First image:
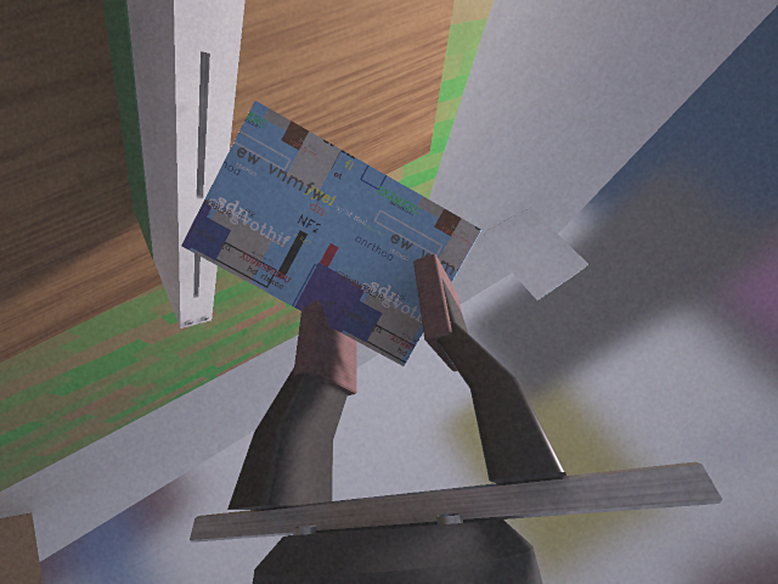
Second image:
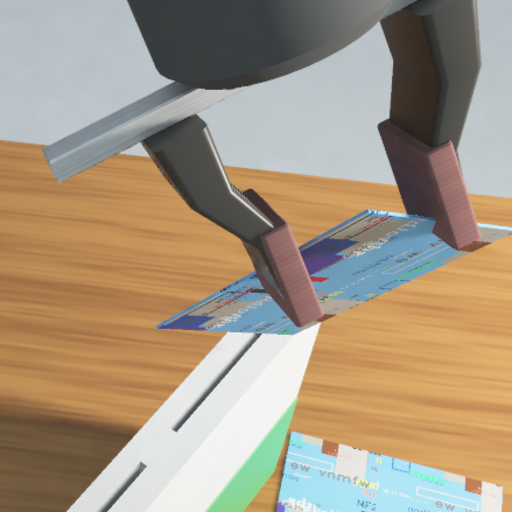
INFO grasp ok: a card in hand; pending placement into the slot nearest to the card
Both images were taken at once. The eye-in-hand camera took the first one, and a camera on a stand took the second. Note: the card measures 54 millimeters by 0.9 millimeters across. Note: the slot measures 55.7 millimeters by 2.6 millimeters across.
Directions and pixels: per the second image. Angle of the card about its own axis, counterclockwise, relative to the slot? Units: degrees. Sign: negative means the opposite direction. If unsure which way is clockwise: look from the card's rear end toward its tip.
-38
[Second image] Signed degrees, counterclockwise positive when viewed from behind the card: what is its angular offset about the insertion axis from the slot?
-38
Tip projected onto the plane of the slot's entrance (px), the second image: x=216, y=372
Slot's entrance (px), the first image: x=202, y=137
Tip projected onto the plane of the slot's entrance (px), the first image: x=197, y=137
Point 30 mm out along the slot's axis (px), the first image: x=233, y=193
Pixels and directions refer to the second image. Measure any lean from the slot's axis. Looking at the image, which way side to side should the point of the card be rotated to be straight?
Right
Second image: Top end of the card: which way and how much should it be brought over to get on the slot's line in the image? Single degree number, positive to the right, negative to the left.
-32°
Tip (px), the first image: x=217, y=174
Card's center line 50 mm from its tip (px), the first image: x=350, y=248
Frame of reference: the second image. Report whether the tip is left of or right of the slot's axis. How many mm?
Left, 1.4 mm
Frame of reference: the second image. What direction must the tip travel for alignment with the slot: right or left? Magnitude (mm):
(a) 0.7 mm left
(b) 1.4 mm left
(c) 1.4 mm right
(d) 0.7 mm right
c
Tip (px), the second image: x=226, y=330
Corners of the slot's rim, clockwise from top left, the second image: x=261, y=322, x=268, y=326, x=176, y=432, x=169, y=428
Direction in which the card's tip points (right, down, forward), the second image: [-0.50, 0.35, 0.80]
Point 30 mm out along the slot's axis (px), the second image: x=236, y=311
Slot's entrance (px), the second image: x=221, y=375
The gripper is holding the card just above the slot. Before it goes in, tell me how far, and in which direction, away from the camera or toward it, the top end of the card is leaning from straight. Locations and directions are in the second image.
10 degrees, toward the camera
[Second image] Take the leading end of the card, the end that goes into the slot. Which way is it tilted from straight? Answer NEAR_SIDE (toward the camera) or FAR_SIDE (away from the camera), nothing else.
FAR_SIDE
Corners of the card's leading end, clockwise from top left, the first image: x=252, y=103, x=254, y=105, x=184, y=242, x=182, y=242
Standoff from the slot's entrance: 20.3 mm
